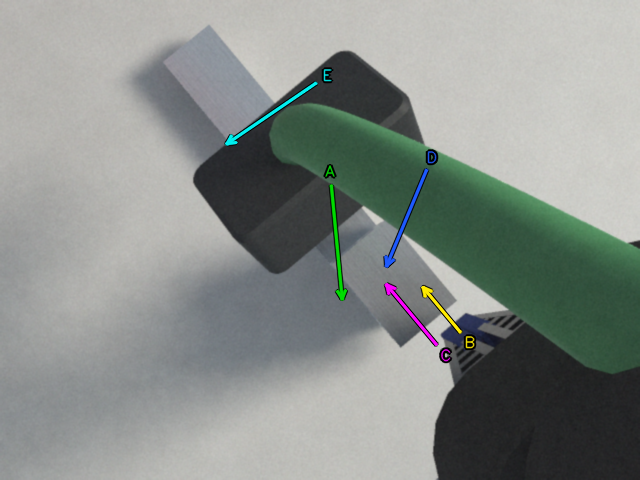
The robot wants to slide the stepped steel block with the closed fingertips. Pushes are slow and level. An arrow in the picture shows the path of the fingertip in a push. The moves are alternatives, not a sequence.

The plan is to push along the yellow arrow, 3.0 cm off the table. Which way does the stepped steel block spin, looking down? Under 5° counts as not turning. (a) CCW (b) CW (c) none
c

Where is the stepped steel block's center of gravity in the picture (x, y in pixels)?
(333, 219)

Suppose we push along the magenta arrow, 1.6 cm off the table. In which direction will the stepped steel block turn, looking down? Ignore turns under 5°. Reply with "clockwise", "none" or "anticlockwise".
none
